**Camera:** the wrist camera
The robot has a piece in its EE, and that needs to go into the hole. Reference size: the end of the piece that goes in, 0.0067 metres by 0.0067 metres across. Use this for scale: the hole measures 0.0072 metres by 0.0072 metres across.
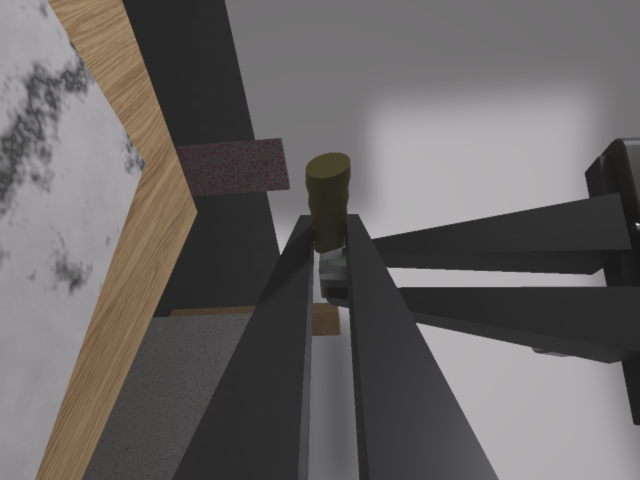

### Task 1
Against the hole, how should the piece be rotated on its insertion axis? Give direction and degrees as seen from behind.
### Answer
Clockwise 21°
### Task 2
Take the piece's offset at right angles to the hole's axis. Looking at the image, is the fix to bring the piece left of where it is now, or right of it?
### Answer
The fix is to bring it right.
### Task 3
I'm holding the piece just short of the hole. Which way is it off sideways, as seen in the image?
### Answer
Left.
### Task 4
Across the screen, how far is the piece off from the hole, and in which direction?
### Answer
3.1 mm to the left
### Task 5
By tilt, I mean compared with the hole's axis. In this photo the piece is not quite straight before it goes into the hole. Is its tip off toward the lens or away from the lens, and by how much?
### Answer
Away from the lens, 2°
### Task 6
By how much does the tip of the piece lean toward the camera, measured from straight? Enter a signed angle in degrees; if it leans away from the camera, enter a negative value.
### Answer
-2°
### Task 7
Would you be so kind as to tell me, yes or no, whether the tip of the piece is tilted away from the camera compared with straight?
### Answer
Yes
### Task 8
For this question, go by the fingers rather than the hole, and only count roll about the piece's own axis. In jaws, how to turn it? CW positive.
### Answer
+17°
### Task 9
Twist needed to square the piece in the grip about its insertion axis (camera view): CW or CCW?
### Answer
CW
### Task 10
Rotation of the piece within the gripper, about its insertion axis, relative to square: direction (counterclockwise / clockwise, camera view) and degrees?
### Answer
counterclockwise, 17°
